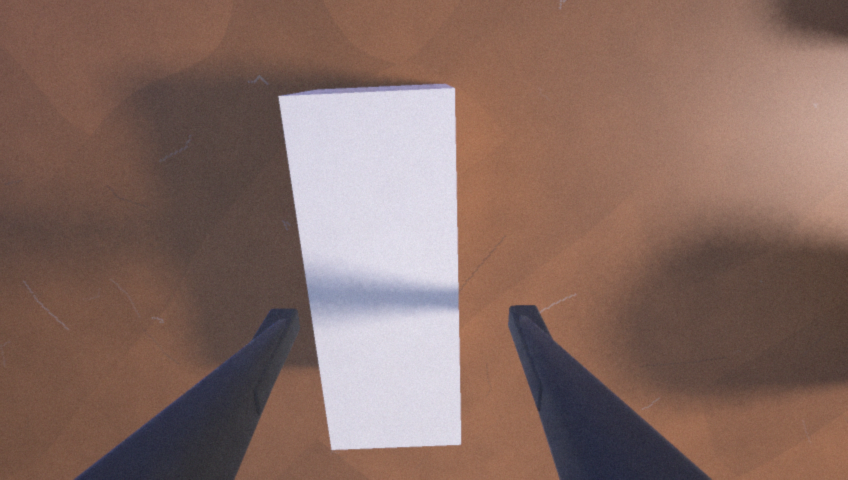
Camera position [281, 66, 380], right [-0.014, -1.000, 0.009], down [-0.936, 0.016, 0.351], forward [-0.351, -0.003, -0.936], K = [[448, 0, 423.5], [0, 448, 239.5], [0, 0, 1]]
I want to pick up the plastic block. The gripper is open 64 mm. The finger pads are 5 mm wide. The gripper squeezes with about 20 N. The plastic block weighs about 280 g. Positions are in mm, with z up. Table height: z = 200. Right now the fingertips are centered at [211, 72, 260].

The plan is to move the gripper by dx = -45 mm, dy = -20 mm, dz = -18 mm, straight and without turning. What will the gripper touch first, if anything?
The plastic block

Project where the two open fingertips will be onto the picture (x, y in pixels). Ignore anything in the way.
[377, 398] and [546, 395]

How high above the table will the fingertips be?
42 mm
